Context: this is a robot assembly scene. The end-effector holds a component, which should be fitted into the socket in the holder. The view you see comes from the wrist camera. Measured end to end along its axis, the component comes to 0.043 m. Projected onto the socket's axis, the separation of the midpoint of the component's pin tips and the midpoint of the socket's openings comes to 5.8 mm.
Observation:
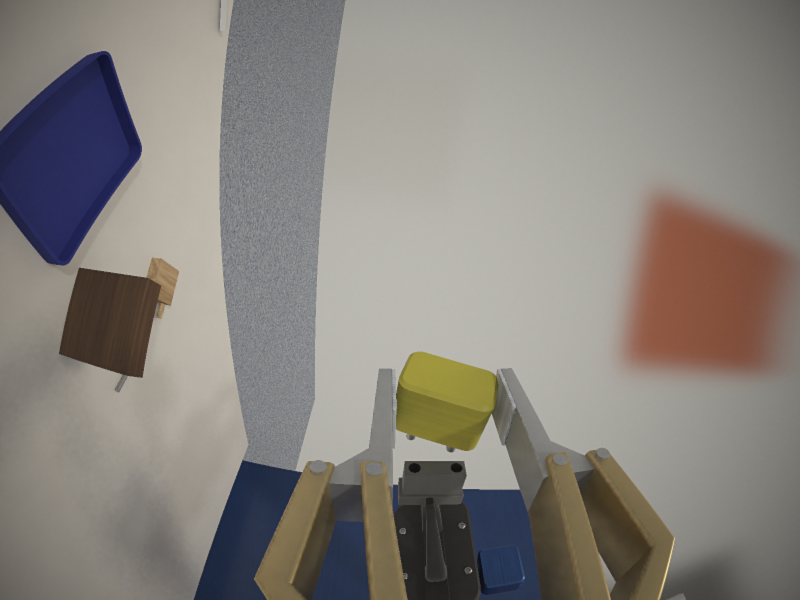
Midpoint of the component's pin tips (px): (430, 443)
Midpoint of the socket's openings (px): (435, 468)
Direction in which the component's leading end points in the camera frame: [-0.12, 0.83, 0.54]
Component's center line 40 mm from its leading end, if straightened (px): (443, 377)
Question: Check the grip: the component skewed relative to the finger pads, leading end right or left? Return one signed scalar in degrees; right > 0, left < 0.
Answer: -5
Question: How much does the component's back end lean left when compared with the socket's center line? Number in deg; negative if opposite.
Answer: -4
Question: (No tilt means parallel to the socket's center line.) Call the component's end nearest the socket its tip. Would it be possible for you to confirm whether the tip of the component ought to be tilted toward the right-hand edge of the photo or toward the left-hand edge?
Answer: It ought to be tilted toward the right-hand edge.
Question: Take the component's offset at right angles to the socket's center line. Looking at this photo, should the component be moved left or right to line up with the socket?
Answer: It should be moved right.
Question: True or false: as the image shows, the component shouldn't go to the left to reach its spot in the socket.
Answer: True
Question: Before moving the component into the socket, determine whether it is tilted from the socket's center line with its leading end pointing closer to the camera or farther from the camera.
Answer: Farther
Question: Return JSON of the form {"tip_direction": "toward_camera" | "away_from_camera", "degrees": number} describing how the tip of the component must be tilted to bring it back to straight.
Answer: {"tip_direction": "toward_camera", "degrees": 4}
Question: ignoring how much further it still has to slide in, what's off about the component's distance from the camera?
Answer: it's too far
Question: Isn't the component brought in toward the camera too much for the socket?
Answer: No
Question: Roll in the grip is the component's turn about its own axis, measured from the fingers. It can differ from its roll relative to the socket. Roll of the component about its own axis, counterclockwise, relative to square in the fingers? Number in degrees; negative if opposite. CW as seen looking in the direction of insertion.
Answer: -19
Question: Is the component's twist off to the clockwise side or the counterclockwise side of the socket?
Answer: clockwise
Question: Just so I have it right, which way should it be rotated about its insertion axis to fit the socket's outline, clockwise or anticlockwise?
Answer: Anticlockwise
